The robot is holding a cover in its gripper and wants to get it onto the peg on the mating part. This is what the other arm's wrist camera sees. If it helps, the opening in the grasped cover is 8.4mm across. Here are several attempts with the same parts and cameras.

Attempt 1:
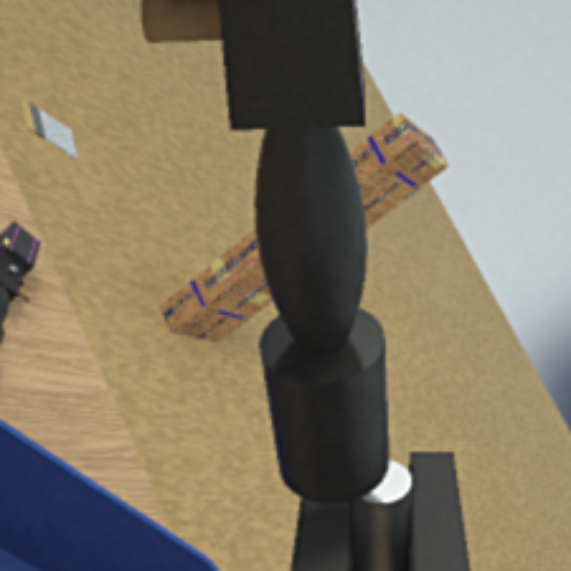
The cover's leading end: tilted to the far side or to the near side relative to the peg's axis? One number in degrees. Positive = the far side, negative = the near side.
3
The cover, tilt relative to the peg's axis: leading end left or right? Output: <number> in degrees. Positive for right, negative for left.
2
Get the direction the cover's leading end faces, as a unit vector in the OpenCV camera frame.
[0.03, 0.67, 0.74]

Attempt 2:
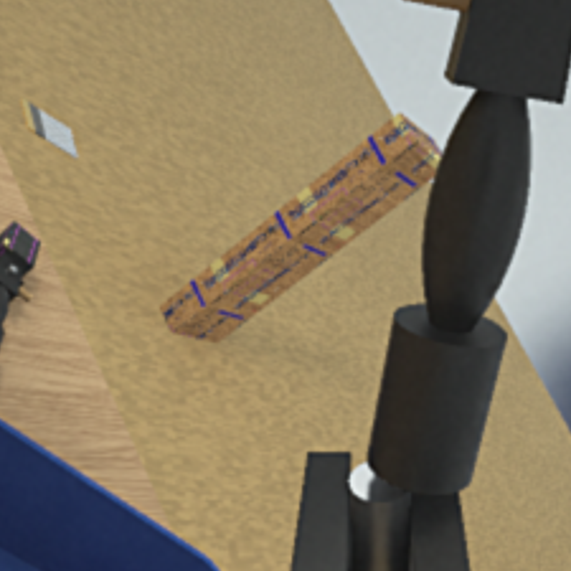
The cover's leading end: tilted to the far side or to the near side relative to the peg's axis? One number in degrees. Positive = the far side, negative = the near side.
-16
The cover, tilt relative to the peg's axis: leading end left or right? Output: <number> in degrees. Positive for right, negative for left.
-10
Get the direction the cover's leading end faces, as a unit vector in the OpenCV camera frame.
[-0.17, 0.86, 0.48]

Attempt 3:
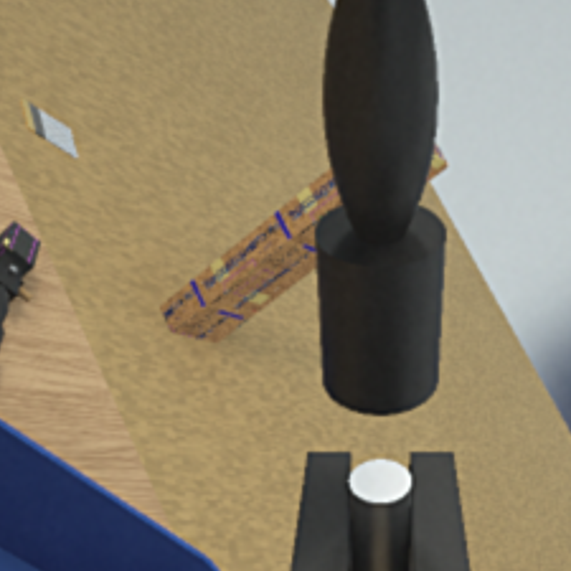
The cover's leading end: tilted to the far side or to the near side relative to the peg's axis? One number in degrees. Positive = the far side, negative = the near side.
0
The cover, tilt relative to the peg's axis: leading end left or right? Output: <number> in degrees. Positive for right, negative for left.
0
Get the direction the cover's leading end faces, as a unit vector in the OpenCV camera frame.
[0.00, 0.71, 0.71]

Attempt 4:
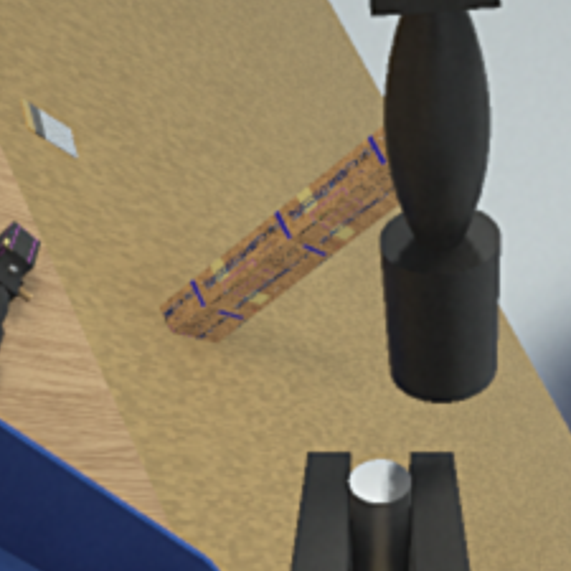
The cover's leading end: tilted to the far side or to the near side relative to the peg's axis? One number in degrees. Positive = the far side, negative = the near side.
4
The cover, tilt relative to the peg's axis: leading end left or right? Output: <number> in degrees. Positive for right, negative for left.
4
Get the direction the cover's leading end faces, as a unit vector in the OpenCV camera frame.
[0.07, 0.65, 0.75]

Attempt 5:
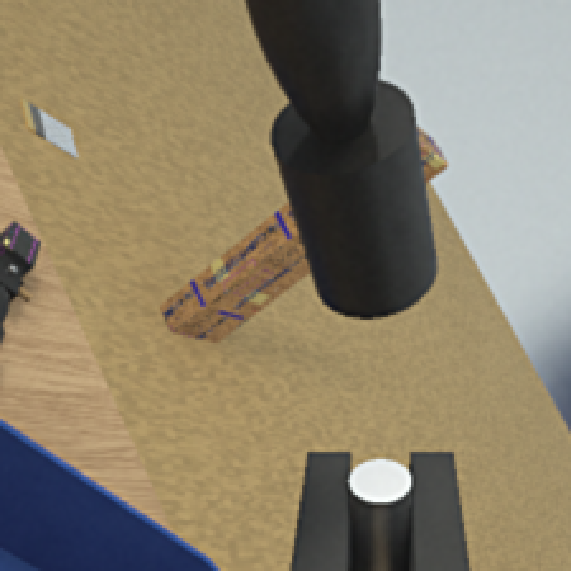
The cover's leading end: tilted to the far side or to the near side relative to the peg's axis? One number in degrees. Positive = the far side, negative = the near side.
13
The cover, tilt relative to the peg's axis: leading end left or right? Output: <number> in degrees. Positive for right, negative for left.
9
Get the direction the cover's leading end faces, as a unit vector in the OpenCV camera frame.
[0.16, 0.52, 0.84]

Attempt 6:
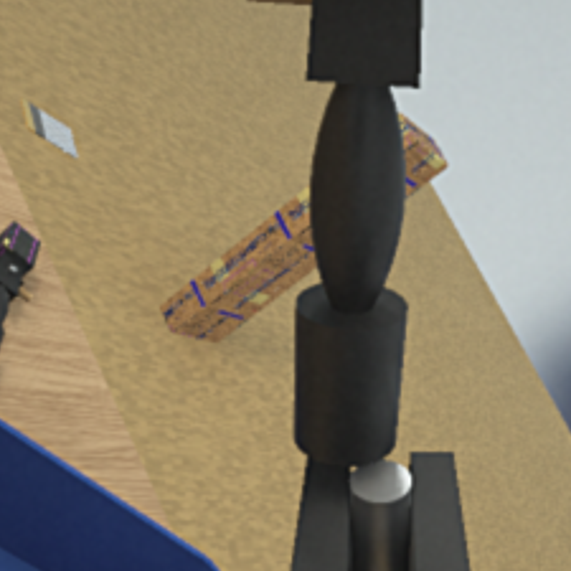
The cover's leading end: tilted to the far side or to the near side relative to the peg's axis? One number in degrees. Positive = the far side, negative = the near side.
-9
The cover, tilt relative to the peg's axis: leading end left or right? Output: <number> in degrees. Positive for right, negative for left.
-4
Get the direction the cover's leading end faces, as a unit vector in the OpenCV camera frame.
[-0.06, 0.80, 0.59]

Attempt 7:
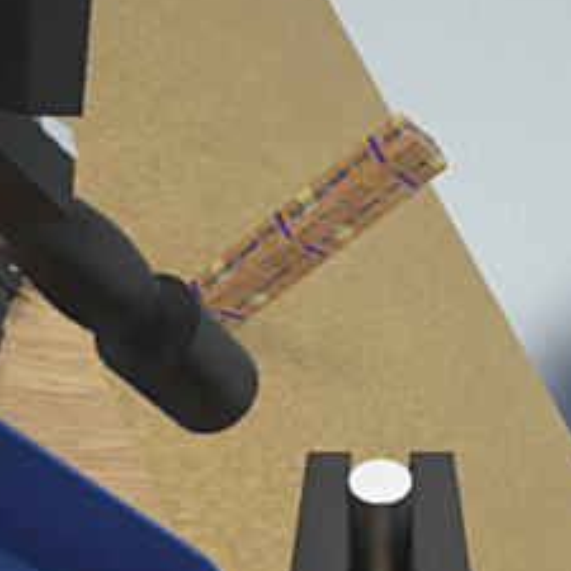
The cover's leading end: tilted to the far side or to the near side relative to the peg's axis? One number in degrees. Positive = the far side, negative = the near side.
26
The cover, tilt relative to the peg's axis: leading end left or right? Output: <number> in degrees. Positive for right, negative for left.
17
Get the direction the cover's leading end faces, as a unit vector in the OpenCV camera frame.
[0.24, 0.28, 0.93]

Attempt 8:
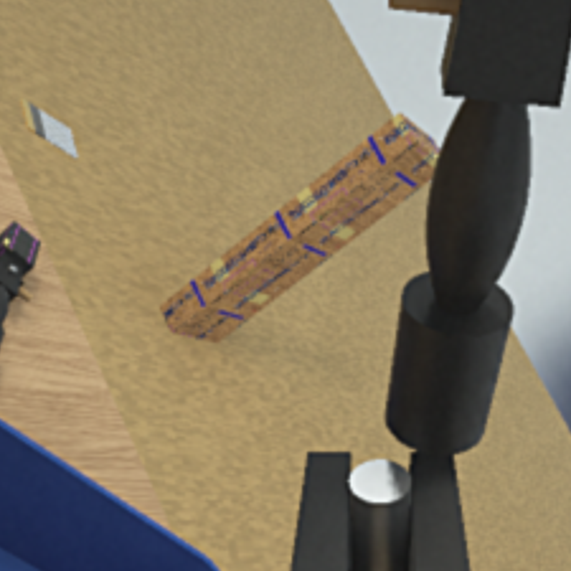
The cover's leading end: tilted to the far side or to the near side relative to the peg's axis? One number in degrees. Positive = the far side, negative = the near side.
1
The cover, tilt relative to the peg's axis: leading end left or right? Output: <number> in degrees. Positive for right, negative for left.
-6
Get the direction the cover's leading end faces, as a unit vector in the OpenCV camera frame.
[-0.10, 0.69, 0.72]
